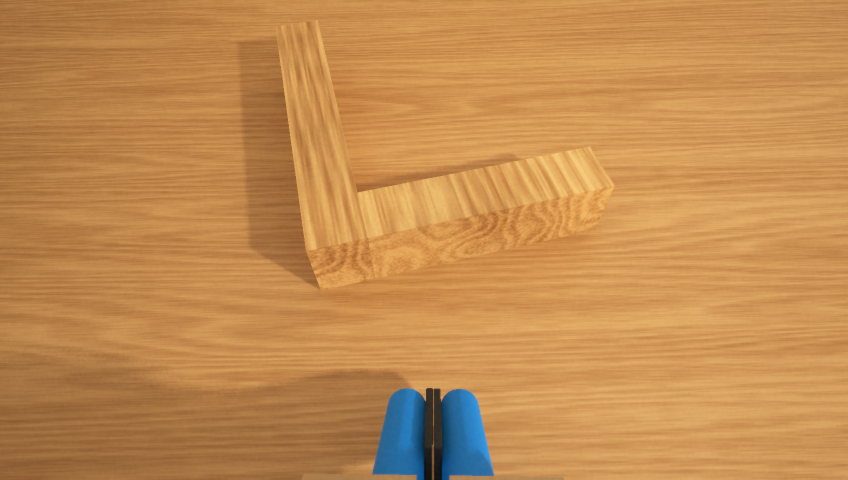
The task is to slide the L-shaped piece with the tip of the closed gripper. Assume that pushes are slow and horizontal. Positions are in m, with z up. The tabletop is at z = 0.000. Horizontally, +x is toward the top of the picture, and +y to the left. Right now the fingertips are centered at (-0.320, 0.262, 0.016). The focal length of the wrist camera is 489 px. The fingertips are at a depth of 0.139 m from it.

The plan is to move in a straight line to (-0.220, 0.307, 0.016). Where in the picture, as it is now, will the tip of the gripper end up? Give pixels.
(316, 167)

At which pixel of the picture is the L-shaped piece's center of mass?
(379, 164)

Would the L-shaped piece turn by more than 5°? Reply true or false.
true

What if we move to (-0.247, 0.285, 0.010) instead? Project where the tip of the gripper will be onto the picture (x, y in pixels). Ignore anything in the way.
(368, 230)

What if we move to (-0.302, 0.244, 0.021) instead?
(491, 355)
